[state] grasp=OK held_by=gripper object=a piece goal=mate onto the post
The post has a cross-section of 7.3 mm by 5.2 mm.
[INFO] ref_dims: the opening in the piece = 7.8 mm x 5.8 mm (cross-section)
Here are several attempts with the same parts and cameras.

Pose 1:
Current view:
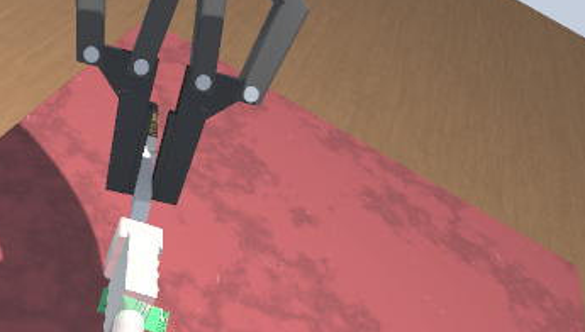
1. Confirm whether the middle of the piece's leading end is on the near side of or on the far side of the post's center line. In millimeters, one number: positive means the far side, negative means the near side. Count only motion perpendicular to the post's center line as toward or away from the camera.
0.5

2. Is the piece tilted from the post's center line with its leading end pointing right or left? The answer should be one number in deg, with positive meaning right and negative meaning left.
0

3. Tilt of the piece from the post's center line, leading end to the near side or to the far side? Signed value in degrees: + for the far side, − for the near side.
0
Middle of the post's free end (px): [140, 211]
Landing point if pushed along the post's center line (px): [136, 212]

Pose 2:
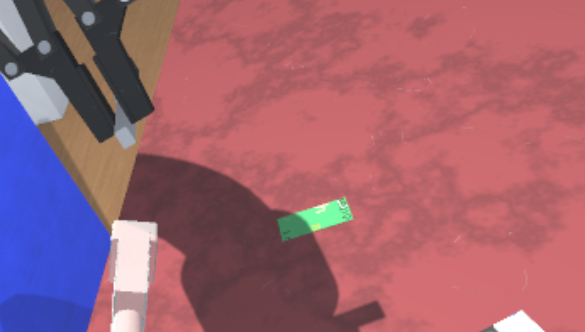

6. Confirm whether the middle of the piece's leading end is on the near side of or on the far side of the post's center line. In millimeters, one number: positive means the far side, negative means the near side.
5.7

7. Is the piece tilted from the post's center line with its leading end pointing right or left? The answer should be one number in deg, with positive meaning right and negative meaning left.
2

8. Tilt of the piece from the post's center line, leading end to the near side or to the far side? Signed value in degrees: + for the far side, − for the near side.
-1
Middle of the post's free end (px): [125, 137]
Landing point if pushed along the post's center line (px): [134, 152]

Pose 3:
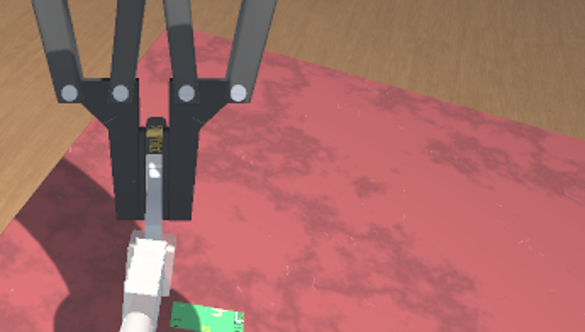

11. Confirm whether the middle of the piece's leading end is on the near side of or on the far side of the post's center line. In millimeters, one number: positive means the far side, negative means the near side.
0.0

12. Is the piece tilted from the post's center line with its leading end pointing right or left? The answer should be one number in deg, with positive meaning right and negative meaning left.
5

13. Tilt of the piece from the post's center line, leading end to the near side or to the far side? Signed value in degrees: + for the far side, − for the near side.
4
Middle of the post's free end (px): [153, 235]
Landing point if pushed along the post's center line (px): [153, 235]

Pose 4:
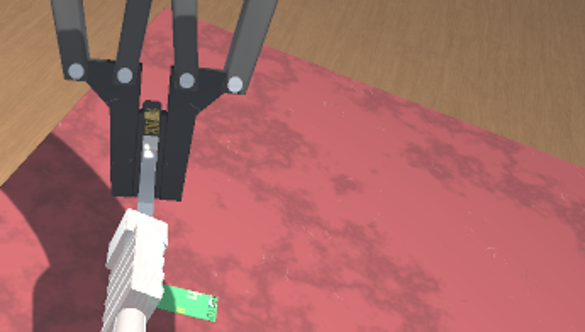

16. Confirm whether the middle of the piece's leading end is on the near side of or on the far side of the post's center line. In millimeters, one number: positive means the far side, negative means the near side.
-7.3

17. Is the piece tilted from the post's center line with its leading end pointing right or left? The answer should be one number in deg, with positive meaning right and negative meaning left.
1

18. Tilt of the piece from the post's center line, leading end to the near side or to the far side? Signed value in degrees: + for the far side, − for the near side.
-2
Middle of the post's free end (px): [145, 212]
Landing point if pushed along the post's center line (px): [141, 192]

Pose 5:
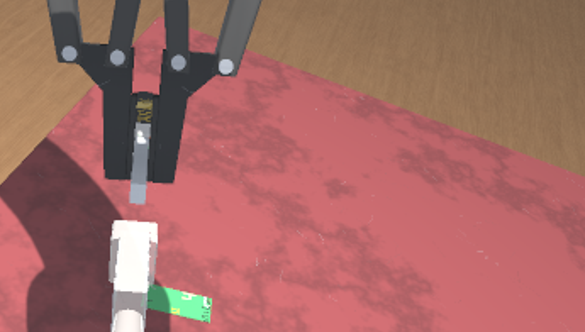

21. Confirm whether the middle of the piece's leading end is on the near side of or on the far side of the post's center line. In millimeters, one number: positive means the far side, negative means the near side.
0.0

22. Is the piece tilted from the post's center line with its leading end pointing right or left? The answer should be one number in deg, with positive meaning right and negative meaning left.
0

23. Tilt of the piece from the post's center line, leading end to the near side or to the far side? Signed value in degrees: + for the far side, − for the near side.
0
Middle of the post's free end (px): [137, 194]
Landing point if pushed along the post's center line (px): [137, 194]

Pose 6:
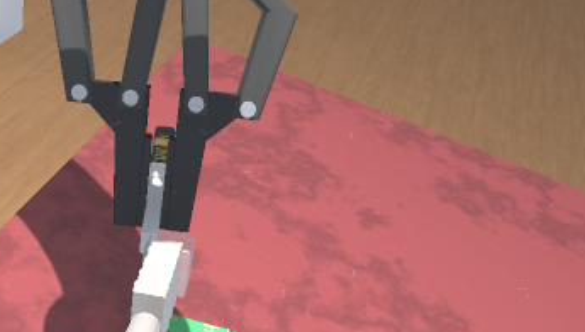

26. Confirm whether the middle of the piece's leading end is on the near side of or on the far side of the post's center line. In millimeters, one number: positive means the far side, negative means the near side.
-2.1

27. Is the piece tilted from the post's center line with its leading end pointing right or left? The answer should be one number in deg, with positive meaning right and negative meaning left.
7

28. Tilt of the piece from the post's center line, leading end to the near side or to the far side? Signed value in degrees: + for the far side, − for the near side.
2
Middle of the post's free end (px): [148, 243]
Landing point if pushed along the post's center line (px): [172, 240]

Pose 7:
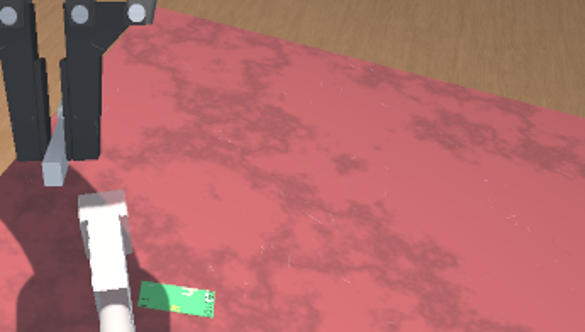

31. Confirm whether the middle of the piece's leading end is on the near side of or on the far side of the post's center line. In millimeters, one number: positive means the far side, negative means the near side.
3.4

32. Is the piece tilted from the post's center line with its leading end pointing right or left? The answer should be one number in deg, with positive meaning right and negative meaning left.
-11

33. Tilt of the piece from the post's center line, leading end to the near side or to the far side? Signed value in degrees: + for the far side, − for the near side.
-11
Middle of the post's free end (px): [52, 174]
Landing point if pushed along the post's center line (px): [106, 198]

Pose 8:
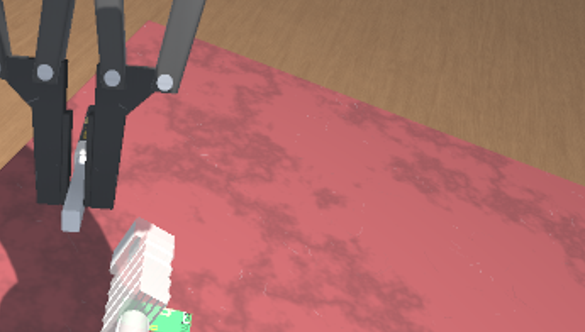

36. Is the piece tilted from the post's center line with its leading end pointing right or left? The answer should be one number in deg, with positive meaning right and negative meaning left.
2

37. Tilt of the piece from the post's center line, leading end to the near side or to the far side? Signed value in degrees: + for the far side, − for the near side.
0
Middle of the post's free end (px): [70, 221]
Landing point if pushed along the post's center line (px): [145, 230]
